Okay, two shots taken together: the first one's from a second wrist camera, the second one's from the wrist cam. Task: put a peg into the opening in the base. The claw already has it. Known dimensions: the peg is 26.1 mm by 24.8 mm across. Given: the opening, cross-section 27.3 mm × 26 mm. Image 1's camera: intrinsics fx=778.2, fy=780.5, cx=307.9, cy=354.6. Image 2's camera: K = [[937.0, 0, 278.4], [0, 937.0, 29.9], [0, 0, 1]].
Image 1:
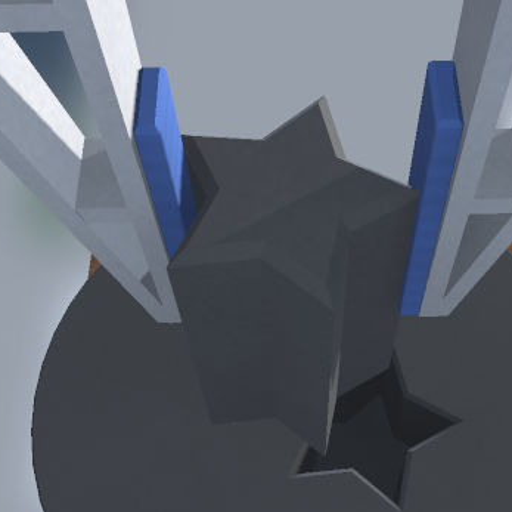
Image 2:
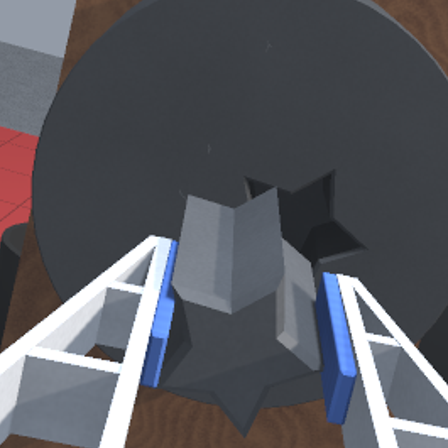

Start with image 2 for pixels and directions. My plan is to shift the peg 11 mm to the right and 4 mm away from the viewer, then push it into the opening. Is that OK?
Yes. It's already straight, so go ahead.

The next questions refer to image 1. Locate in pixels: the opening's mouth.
(366,421)

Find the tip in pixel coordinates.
(292,373)

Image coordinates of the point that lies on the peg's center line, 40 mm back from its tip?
(285,196)

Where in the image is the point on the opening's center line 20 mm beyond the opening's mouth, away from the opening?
(375,367)

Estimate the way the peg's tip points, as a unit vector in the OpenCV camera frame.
[0.00, 0.45, 0.89]

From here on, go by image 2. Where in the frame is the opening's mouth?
(293,232)

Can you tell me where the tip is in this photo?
(238,245)

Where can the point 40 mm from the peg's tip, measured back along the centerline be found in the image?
(235,350)

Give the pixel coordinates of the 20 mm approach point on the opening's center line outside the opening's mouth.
(298,272)

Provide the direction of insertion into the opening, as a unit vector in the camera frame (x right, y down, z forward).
[-0.03, -0.15, 0.99]

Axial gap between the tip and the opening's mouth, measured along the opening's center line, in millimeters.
16 mm

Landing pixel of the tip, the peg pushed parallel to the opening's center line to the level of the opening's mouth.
(239,215)

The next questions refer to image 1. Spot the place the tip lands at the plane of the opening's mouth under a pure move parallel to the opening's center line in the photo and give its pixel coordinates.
(294,416)

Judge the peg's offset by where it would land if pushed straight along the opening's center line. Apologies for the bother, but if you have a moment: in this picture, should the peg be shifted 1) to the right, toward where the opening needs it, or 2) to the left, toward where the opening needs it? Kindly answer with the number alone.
1
